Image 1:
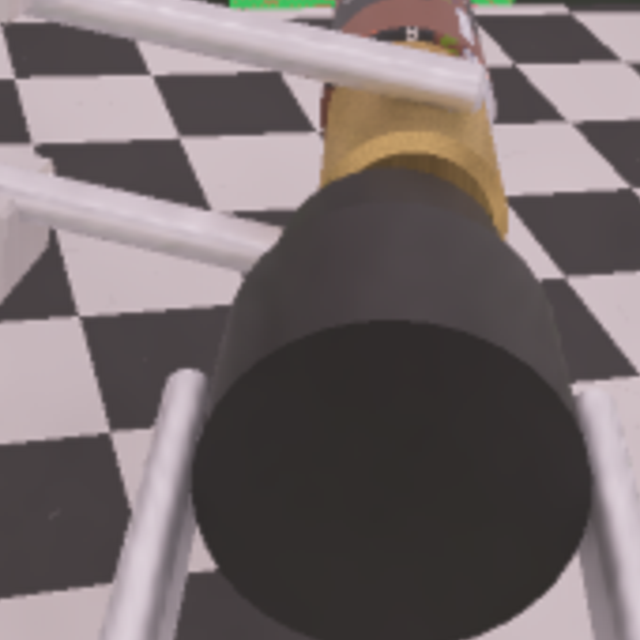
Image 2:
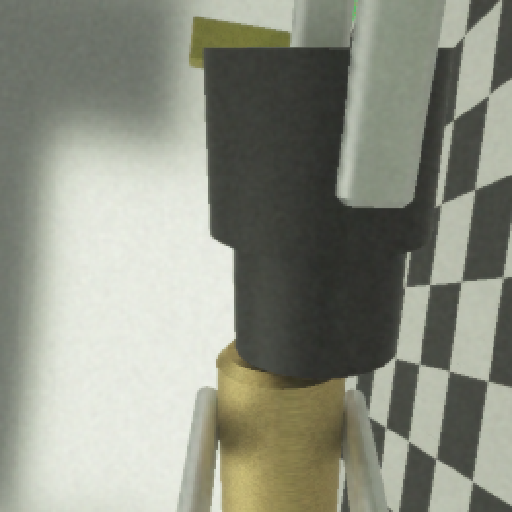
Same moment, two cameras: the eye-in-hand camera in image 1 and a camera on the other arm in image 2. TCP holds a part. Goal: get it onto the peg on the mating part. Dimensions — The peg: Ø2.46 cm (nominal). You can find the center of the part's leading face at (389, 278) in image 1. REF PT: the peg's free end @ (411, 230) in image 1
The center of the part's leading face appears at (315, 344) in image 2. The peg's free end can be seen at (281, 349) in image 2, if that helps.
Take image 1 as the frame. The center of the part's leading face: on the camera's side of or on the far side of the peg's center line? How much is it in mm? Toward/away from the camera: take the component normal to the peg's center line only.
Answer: 5.7 mm to the far side
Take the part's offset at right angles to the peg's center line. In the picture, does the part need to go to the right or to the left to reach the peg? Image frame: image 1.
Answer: It needs to go to the right.
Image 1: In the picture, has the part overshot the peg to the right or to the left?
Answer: It has overshot to the left.
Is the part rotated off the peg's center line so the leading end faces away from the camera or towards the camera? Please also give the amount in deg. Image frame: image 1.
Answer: 0°
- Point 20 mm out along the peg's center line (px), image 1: (414, 299)
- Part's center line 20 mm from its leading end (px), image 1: (389, 352)
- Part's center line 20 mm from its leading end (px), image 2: (319, 237)
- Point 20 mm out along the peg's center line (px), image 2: (282, 245)
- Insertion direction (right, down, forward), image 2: [0.00, 0.89, 0.46]
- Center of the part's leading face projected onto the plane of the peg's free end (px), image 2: (314, 353)
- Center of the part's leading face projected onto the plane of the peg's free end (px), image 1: (389, 272)
